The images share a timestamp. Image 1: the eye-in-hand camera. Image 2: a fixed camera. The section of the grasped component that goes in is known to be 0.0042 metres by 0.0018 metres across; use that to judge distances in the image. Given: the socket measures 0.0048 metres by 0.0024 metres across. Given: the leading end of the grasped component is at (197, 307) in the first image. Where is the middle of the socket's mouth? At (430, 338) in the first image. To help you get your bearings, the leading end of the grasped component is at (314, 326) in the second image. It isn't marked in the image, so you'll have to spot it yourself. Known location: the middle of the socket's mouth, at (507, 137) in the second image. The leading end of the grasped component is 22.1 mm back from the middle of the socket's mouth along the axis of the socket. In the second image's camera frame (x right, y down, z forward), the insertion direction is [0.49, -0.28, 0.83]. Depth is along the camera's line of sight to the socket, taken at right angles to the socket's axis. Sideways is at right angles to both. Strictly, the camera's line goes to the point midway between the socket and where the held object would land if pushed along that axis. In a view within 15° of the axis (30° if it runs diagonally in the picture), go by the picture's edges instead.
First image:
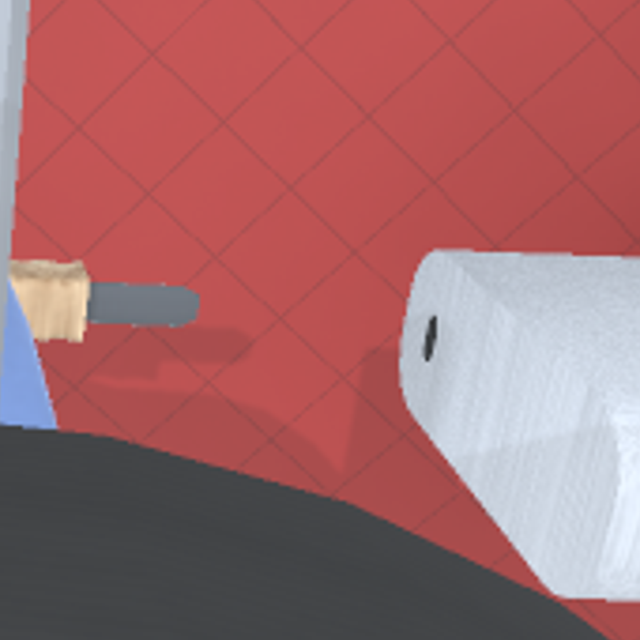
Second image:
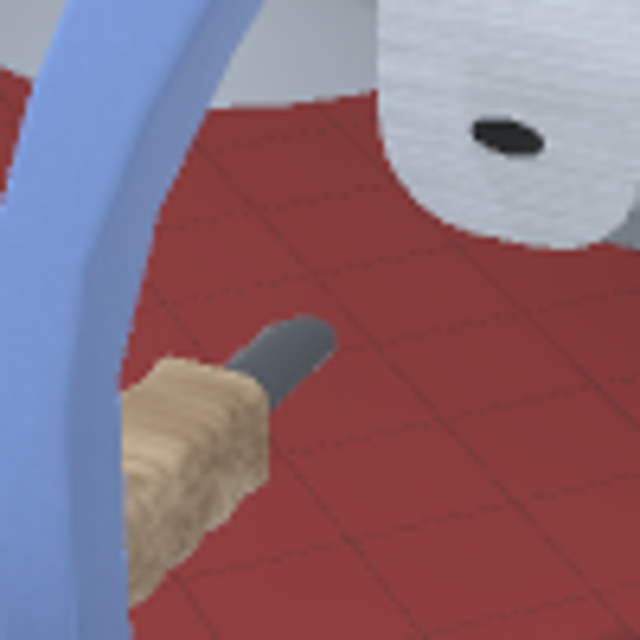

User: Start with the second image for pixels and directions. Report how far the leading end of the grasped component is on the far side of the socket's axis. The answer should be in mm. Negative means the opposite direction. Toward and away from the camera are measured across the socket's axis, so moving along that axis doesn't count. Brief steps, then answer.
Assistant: The second image: tip at (314, 326), socket at (507, 137)
The first image: tip at (197, 307), socket at (430, 338)
Let g be the gap along the axis, d the offset away from the second image's camera, and s the offset downward in the second image
s ≈ 0.4 mm
In the second image it looks 14.7 mm out along the axis: 0.57 g + 0.82 d = 14.7
In the first image it looks 21.1 mm out along the axis: 0.93 g + 0.16 d + 0.34 s = 21.1
Solving: g = 22.1 mm, d = 2.6 mm
Answer: 2.6

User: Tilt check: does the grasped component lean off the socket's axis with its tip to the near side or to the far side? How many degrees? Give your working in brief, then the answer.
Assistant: Tip at (314, 326)
10 mm back along its center line: (223, 410)
If it were straight, that would be at (224, 410)
The difference has a component of 1.6 px to the far side
At about 14.71 px/mm, that's 1.6 / 14.71 = 0.1 mm
Its back end leans asin(0.1 / 10) = 1° that way, so its tip points to the near side
Answer: 1° to the near side
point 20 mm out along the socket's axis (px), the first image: (222, 330)
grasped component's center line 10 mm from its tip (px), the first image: (94, 302)
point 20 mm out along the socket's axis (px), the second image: (354, 279)
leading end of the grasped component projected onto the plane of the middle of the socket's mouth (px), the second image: (485, 166)
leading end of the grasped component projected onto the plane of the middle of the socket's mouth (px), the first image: (425, 316)

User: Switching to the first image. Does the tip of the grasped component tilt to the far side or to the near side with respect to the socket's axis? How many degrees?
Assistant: 0°

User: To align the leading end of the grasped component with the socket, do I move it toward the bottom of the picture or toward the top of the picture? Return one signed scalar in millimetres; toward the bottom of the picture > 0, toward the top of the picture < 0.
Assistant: 2.2
